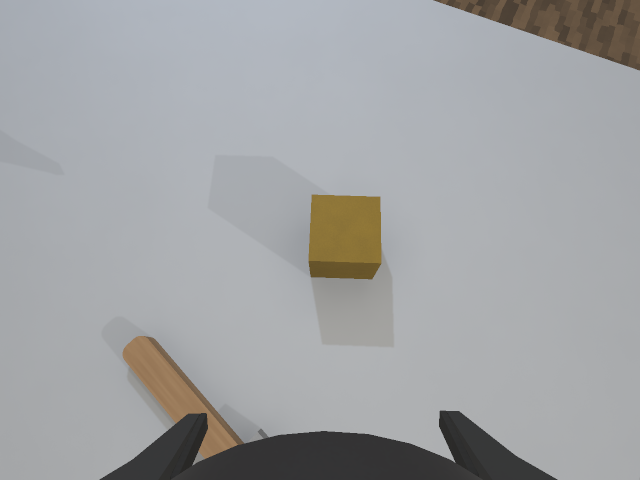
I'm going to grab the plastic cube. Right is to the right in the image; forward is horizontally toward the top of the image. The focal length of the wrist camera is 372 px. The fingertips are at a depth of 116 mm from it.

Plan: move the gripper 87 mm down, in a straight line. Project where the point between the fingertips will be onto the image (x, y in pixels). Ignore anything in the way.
[322, 396]

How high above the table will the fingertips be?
37 mm

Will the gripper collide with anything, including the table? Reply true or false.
false
